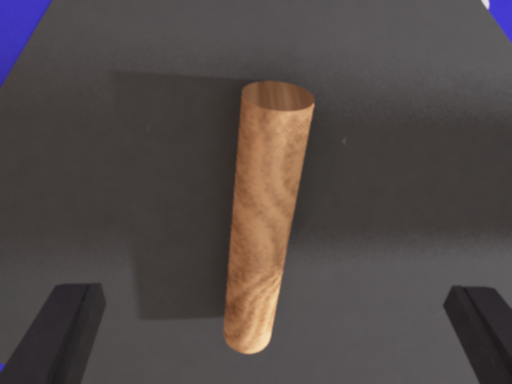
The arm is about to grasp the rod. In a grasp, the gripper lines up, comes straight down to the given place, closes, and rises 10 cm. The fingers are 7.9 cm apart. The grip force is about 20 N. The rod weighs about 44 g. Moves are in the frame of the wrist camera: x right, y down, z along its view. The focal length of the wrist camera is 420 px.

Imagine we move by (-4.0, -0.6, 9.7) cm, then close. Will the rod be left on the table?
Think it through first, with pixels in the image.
Open fingertips: (92, 228) and (265, 231)
Their height above the table: 0.7 cm
Way in: a finger hits the rod at (268, 253).
Answer: Yes

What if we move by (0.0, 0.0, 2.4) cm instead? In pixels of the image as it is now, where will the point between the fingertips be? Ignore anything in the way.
(274, 273)

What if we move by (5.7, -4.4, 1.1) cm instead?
(498, 112)
